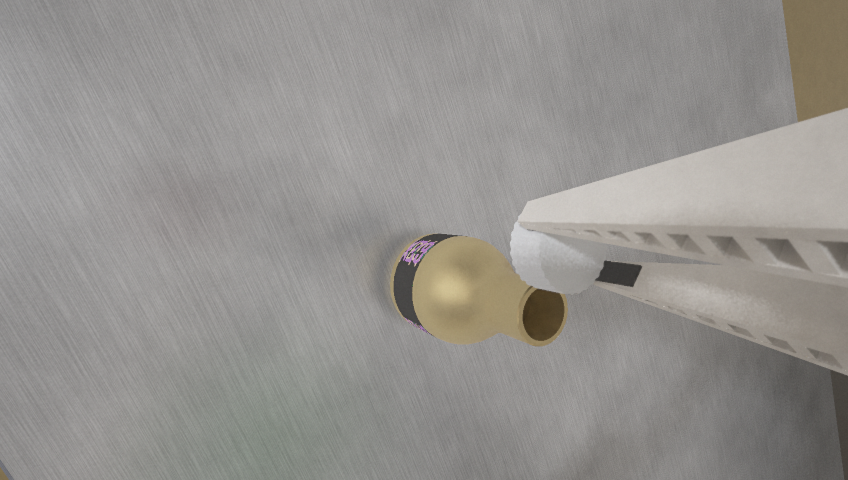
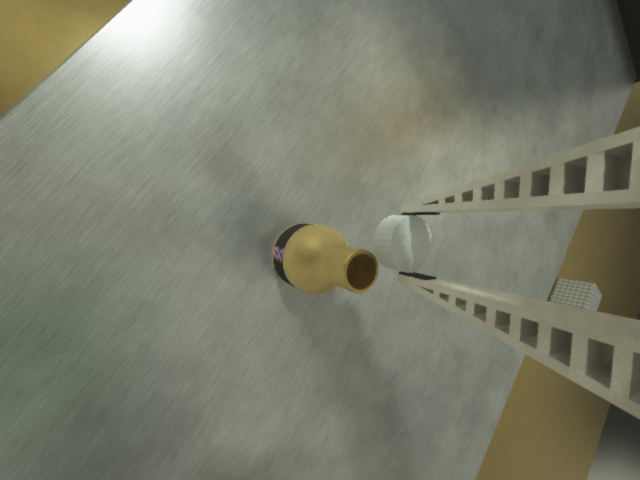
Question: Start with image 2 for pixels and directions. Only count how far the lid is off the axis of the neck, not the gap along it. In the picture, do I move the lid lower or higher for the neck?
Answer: Move it lower in the picture.

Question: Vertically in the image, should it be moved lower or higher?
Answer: Lower

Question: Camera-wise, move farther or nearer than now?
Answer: Nearer

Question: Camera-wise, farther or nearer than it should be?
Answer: Farther

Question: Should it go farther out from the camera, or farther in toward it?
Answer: Farther in toward the camera, 15.6 mm.
